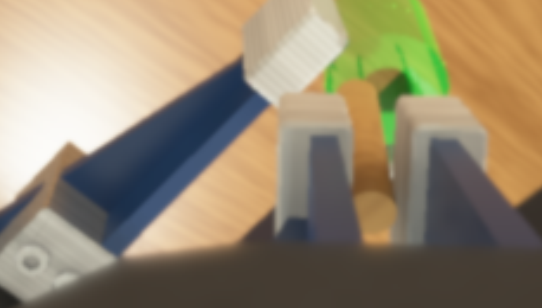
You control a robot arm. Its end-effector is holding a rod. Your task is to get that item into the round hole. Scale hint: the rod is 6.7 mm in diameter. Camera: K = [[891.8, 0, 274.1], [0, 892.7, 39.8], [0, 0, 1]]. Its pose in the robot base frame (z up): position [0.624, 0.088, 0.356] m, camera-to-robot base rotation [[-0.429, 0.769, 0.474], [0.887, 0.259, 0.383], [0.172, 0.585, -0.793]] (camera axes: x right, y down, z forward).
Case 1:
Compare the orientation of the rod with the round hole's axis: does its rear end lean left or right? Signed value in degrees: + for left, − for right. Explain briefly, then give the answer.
Tip at [355, 97]
20 mm back along its center line: [365, 170]
If it were straight, that would be at [365, 166]
The difference has a component of 1.5 px left
At about 7.33 px/mm, that's 1.5 / 7.33 = 0.2 mm
Its rear end leans asin(0.2 / 20) = 1° that way, so its tip points right
Answer: 1
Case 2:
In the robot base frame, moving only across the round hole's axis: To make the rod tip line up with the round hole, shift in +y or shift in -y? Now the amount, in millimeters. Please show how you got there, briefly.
Move right ≈ 5.1 mm, along [-0.60, 0.79, 0.14]
Move away from the camera ≈ 1.5 mm, along [0.79, 0.56, 0.24]
y: 5.1 × 0.79 + 1.5 × 0.56 = 4.9 mm
Answer: +y, 4.9 mm
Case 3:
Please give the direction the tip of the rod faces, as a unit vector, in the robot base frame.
[0.08, 0.25, -0.97]
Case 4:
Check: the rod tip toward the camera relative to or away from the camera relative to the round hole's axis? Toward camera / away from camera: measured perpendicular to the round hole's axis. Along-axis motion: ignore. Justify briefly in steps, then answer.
Tip at [355, 97], round hole at [387, 90]
Gap along the axis ≈ 3.4 mm
Pushed straight in, it lands at [354, 87]
Its miss has a component of 8.4 px toward the camera
Scale that way ≈ 5.53 px/mm
Offset = 8.4 / 5.53 = 1.5 mm
Answer: Toward
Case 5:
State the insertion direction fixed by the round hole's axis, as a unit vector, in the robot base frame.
[0.11, 0.26, -0.96]
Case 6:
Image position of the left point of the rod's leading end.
[334, 101]
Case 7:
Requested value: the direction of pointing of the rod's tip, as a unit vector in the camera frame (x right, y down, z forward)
[0.02, -0.44, 0.90]
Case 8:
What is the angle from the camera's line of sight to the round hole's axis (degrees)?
28°
